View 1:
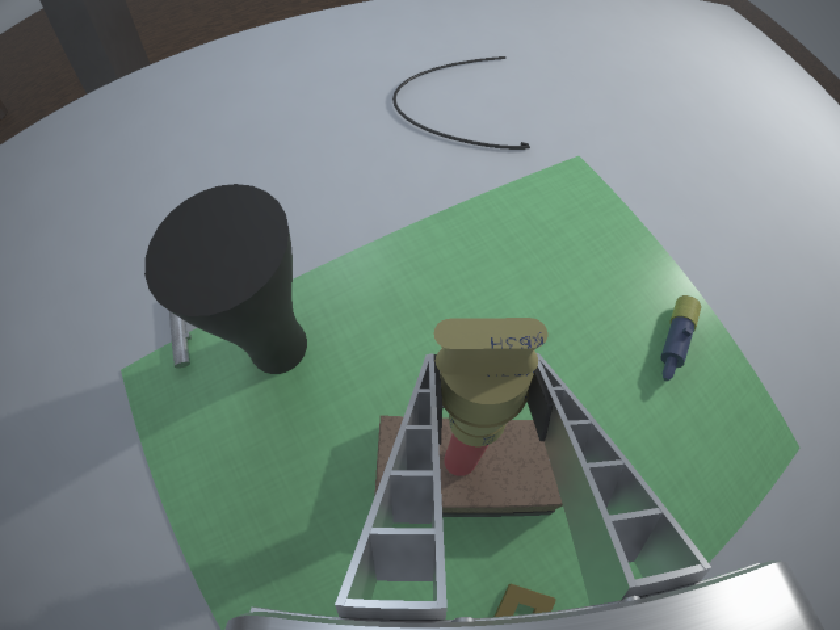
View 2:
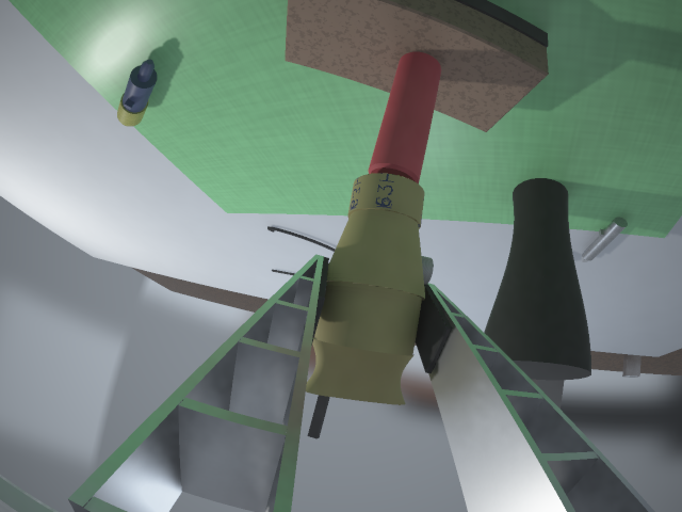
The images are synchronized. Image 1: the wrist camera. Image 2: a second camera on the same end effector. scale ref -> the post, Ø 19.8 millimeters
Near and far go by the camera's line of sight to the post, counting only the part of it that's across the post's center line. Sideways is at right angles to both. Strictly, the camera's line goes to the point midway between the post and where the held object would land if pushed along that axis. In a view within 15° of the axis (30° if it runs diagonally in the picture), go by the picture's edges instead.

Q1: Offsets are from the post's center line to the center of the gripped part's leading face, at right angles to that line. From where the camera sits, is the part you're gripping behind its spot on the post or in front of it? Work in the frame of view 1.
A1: Behind
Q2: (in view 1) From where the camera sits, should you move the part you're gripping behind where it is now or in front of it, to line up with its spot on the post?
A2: In front
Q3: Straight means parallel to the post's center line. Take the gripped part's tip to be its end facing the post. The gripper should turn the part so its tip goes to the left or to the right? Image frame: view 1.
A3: So the tip goes to the left.
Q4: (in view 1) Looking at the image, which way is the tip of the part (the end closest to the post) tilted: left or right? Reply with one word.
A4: right
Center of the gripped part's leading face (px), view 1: [477, 420]
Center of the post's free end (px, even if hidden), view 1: [476, 426]
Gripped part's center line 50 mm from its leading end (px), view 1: [485, 371]
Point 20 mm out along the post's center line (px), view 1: [483, 410]
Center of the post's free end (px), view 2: [392, 179]
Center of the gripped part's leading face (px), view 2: [389, 188]
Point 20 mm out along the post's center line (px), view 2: [380, 228]
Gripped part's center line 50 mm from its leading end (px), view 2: [367, 321]
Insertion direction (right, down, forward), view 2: [0.27, -0.94, 0.21]
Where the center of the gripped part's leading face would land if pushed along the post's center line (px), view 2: [390, 181]
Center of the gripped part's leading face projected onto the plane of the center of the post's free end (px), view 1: [476, 422]
